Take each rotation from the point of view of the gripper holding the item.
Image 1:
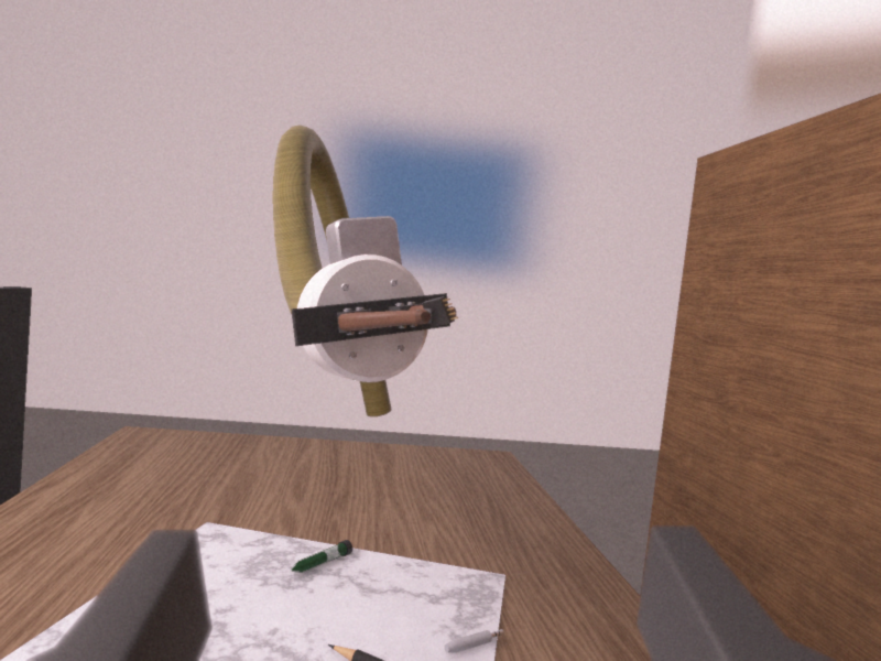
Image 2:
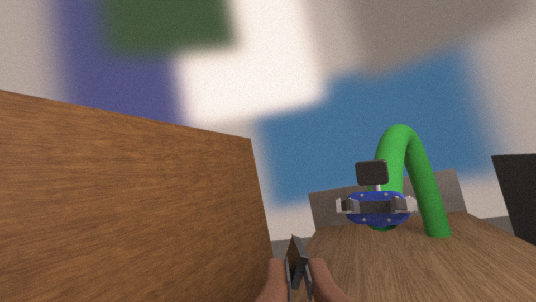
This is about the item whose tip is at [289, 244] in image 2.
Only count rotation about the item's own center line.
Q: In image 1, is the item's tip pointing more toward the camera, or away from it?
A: toward
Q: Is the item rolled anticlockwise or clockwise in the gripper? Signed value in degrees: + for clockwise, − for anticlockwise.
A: 18.3
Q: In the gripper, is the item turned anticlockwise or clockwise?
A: clockwise
